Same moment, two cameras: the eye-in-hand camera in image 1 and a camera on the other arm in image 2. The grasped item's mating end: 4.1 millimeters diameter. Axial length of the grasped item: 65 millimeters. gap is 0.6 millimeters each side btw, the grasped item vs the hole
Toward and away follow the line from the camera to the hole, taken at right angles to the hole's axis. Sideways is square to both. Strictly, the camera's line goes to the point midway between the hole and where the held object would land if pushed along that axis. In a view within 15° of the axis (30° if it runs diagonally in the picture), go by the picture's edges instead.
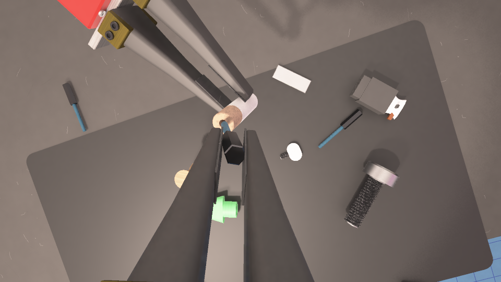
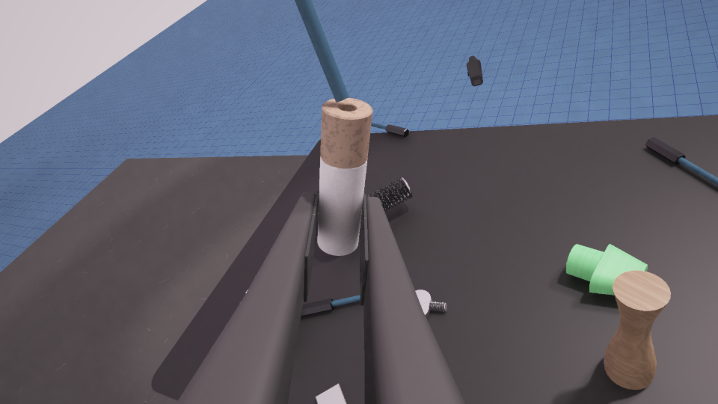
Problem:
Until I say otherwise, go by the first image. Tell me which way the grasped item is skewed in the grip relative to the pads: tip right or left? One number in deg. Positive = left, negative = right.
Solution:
6

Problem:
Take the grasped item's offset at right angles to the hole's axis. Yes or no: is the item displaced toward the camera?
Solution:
Yes

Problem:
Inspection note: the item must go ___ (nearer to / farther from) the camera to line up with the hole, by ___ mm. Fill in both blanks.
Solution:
Farther from, 2 mm

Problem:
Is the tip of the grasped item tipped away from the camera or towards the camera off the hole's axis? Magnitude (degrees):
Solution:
Away, 27°

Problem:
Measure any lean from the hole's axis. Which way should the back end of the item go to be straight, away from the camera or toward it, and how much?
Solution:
Away from the camera, 27 degrees.
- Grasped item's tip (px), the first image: (224, 124)
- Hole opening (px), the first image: (222, 123)
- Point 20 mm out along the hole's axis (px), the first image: (208, 136)
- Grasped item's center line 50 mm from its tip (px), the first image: (231, 145)
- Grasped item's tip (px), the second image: (342, 99)
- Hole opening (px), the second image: (347, 107)
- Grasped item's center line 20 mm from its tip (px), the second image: (313, 27)
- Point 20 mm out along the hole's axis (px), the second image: (352, 33)
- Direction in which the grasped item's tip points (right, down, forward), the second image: [0.36, 0.85, 0.37]
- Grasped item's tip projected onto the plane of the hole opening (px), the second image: (342, 105)
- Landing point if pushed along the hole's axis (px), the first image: (225, 123)
